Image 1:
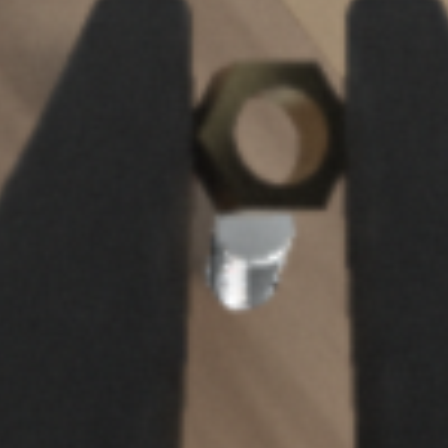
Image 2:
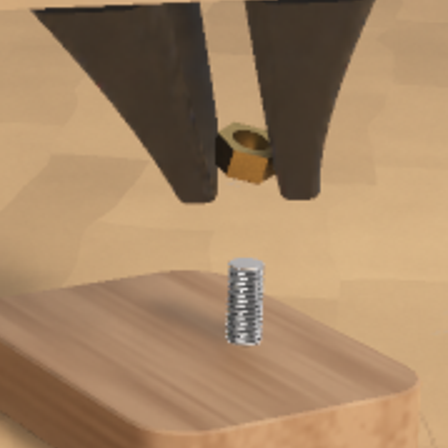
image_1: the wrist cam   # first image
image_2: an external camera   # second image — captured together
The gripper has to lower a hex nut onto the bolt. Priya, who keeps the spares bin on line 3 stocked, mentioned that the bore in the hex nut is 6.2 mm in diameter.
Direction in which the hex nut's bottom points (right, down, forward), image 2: [-0.27, 0.83, 0.49]
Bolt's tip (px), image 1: (255, 225)
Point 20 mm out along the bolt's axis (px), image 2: (250, 143)
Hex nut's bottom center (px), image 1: (254, 144)
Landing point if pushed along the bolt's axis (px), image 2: (239, 261)
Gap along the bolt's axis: 16 mm
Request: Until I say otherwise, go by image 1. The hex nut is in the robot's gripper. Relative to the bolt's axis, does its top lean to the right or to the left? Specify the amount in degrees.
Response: Right, 18°
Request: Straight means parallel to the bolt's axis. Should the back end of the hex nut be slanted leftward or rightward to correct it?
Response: It should be slanted leftward.
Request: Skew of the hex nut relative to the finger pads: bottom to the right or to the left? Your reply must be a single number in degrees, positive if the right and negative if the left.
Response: -20
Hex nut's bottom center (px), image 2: (242, 167)
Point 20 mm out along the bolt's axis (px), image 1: (278, 132)
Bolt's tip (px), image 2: (246, 262)
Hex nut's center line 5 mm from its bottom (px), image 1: (281, 135)
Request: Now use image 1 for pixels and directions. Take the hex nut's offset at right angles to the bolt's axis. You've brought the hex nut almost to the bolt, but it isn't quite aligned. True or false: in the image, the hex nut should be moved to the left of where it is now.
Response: False
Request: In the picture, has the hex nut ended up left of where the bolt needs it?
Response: Yes
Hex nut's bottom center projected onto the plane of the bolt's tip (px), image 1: (238, 216)
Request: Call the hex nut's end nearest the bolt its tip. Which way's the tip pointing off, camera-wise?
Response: Away from the camera.
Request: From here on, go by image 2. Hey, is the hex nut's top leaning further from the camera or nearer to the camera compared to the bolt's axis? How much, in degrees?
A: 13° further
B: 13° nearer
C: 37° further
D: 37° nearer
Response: B
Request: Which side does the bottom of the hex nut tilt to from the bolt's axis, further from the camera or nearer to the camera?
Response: Further
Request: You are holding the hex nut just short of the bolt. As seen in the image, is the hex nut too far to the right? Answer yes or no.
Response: No
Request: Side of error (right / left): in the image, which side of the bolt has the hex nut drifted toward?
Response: Left
